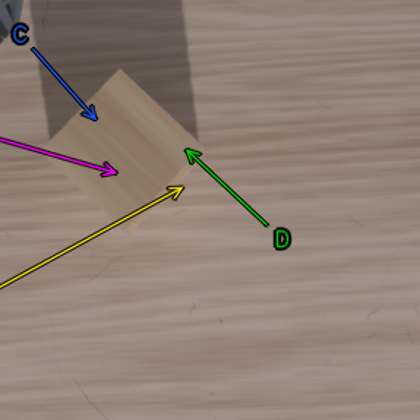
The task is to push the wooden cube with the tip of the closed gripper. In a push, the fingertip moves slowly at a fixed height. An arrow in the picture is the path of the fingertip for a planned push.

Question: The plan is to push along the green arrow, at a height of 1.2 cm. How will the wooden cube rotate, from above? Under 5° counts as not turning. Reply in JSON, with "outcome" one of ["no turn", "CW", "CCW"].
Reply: {"outcome": "CCW"}
